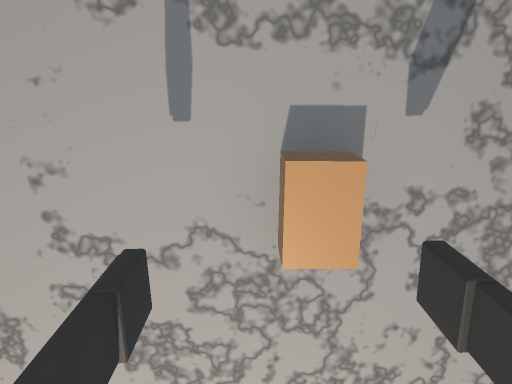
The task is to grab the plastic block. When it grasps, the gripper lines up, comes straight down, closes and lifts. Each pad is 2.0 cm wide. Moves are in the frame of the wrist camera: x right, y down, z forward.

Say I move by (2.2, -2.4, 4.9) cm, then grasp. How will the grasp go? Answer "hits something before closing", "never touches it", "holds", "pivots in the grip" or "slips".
holds
